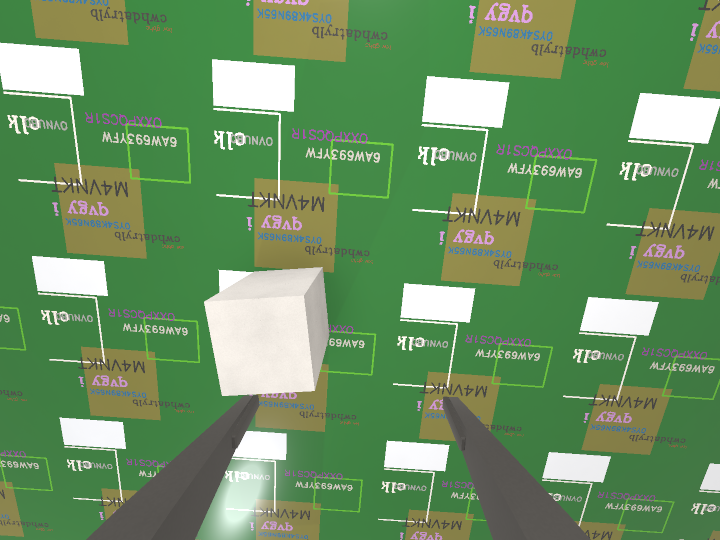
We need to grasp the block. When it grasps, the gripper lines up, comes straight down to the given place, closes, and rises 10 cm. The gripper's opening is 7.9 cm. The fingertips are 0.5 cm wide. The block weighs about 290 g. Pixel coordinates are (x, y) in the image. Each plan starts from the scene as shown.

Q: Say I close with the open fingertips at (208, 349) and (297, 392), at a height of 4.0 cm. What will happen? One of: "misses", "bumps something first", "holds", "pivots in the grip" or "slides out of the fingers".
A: slides out of the fingers

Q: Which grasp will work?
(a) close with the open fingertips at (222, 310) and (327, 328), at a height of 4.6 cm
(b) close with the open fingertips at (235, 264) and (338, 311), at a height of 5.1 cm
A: (a)

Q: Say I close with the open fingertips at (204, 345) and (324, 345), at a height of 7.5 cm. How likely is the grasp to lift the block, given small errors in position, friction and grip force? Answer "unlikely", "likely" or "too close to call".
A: likely
